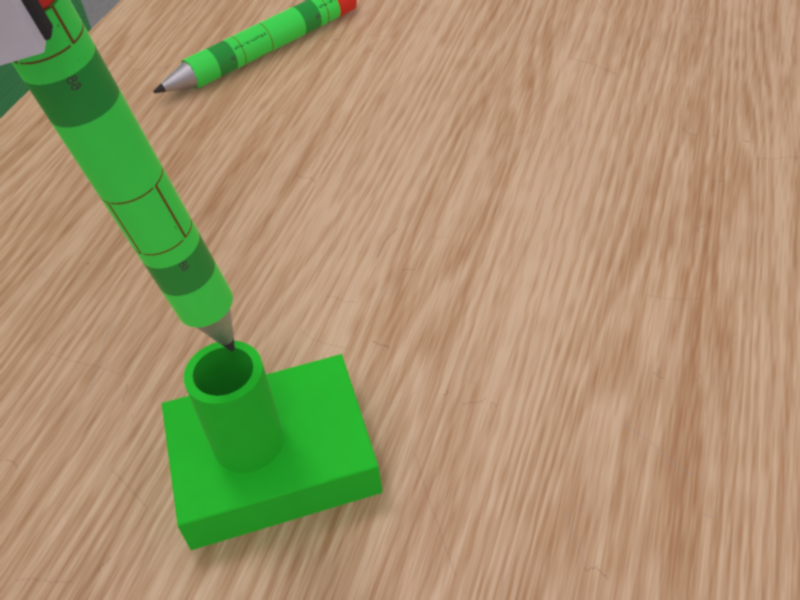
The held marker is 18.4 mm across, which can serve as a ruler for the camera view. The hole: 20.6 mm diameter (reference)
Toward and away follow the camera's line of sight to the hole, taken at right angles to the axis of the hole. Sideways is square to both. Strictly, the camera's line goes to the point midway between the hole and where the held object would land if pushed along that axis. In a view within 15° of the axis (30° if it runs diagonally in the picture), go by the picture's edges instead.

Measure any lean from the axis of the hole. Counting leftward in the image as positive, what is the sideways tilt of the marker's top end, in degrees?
8°
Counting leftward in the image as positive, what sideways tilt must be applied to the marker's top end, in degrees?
-8°
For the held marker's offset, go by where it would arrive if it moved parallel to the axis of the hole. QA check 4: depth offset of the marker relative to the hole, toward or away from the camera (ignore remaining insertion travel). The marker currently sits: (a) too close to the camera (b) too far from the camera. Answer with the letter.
b
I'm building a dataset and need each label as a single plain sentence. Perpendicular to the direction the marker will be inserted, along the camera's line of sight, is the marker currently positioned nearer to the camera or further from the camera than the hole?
It is positioned further from the camera.
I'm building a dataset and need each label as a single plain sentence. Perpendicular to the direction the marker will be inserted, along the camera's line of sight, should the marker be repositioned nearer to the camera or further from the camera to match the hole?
It should be repositioned nearer to the camera.
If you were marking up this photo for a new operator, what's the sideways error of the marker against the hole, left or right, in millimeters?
Right, 5 mm
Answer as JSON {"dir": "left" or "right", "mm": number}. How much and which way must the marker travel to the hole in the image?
{"dir": "left", "mm": 5}
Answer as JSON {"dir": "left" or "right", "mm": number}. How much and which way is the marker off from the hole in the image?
{"dir": "right", "mm": 5}
